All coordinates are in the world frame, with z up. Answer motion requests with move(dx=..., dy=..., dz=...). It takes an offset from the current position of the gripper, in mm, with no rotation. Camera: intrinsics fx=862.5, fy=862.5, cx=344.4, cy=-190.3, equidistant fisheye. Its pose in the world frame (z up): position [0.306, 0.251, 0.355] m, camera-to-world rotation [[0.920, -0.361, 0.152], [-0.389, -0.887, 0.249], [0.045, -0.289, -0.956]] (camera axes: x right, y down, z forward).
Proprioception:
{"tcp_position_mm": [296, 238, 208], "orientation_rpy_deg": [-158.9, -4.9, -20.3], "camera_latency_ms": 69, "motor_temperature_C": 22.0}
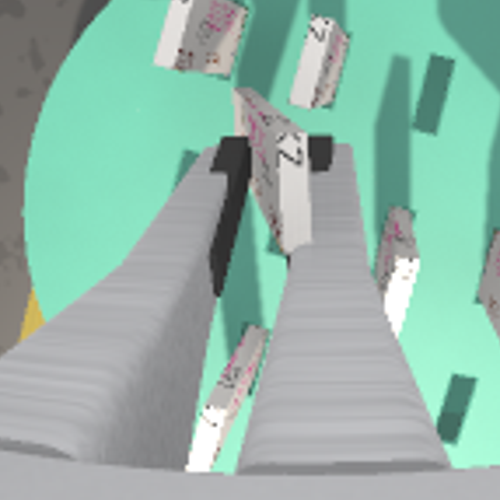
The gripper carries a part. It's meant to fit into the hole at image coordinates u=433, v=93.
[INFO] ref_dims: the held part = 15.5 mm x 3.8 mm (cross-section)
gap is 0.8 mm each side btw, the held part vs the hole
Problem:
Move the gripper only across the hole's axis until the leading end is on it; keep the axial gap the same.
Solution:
move(dx=41, dy=-10, dz=3)
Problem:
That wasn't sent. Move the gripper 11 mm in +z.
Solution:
move(dx=0, dy=0, dz=11)
